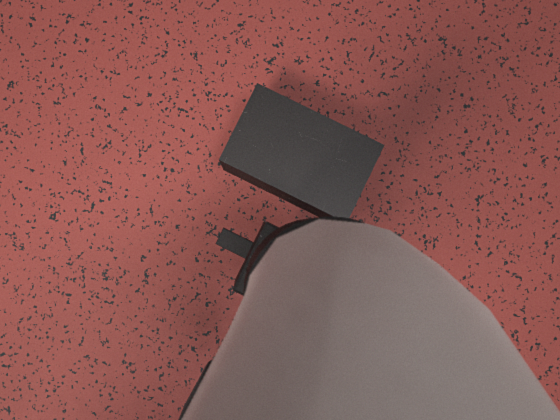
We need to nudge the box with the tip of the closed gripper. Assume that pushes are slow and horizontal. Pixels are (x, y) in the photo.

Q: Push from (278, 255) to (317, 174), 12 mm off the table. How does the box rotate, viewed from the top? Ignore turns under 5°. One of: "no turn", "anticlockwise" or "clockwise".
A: anticlockwise

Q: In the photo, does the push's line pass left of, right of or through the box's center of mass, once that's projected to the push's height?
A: Right of it

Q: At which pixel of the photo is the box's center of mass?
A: (297, 158)

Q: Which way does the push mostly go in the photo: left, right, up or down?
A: up
